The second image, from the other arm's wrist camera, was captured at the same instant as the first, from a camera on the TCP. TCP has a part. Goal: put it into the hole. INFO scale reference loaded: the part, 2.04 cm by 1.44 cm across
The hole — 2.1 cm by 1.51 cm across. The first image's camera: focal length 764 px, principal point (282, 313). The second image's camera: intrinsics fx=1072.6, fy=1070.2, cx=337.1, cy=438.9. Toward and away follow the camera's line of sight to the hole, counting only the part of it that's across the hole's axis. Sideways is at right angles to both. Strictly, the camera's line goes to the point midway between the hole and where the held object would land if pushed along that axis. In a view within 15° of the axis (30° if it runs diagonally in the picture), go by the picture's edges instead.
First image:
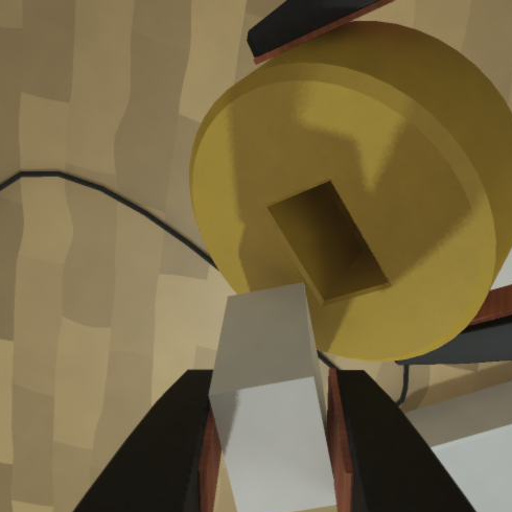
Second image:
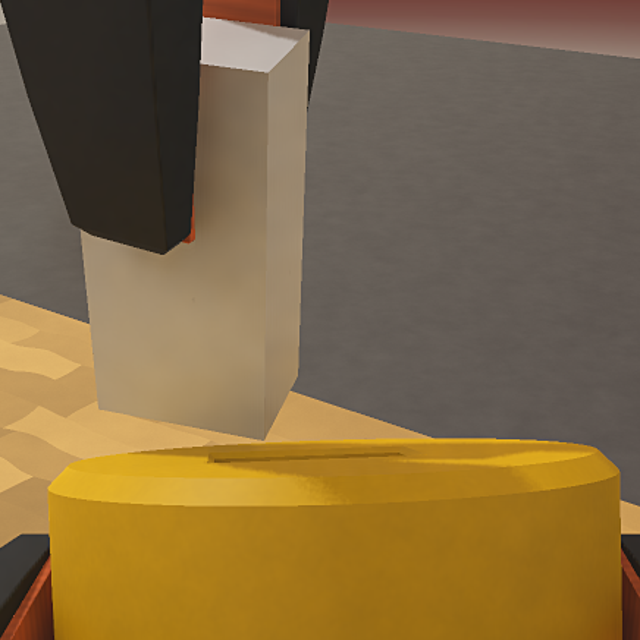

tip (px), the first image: (276, 339)
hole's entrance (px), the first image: (325, 246)
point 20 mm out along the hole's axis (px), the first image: (271, 308)
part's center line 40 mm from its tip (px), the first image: (275, 443)
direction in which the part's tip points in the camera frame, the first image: [-0.01, -0.34, 0.94]
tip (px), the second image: (201, 391)
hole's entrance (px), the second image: (312, 453)
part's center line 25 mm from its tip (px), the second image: (195, 200)
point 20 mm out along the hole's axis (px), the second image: (306, 267)
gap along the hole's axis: 7.0 mm
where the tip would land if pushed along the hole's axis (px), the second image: (203, 449)
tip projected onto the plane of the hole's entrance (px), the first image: (292, 318)
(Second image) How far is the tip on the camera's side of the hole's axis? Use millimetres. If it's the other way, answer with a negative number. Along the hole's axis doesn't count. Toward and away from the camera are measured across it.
-16.0
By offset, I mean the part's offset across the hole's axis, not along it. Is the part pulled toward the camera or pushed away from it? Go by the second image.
pushed
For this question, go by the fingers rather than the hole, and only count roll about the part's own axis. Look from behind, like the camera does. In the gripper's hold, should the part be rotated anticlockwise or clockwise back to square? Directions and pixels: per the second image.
It should be rotated clockwise by 11 degrees.
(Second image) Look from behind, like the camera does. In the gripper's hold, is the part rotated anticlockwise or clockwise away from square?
It's rotated anticlockwise by 11 degrees.
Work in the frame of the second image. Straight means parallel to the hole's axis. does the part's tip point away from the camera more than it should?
yes
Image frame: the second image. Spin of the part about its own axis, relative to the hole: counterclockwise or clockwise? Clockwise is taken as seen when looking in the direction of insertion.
clockwise
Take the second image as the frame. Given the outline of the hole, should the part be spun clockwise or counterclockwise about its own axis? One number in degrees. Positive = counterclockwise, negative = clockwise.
+20
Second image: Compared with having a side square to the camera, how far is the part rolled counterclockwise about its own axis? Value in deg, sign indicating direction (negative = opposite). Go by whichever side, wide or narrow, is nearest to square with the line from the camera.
-21
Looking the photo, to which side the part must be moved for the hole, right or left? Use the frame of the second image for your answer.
Right
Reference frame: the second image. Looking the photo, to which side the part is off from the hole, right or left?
Left
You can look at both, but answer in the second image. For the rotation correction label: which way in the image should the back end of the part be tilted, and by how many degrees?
Left, 2°
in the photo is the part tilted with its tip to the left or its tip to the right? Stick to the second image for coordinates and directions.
left
